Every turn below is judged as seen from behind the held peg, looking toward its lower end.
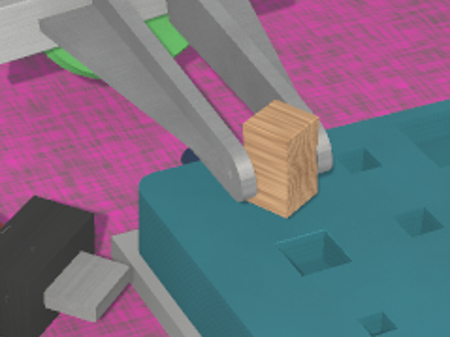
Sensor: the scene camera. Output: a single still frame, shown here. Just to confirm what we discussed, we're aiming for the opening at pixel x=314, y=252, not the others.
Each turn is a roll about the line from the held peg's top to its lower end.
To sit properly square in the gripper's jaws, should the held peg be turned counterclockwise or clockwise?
clockwise
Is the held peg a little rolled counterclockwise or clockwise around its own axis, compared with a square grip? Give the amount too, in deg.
28 deg counterclockwise
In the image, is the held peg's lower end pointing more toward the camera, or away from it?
away
